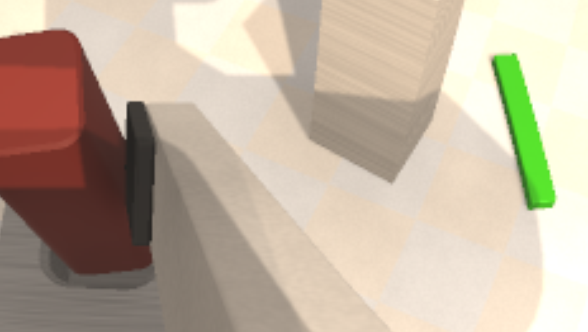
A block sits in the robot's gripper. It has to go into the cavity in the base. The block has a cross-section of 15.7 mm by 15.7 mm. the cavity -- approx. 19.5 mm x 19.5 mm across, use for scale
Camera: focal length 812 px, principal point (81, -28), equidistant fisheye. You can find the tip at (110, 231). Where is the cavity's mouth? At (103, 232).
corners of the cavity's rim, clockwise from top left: (58, 184), (161, 186), (154, 282), (43, 278)
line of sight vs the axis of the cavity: 28°
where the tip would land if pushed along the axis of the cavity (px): (112, 235)
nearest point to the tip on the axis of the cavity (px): (102, 227)
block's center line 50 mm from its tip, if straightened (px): (59, 53)
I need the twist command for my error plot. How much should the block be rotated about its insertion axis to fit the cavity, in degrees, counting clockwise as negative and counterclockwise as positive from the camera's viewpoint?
-8°
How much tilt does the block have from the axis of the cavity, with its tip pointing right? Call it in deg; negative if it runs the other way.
6
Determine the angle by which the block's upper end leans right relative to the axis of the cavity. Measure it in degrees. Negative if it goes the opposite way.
-6
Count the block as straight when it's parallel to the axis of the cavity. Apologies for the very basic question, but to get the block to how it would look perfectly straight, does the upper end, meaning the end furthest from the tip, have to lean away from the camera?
Yes
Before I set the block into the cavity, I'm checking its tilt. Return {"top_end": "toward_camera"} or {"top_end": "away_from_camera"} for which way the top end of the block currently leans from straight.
{"top_end": "toward_camera"}
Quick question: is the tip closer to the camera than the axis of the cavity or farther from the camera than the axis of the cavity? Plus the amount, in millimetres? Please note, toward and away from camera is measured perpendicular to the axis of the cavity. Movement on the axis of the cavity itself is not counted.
closer, 1.2 mm
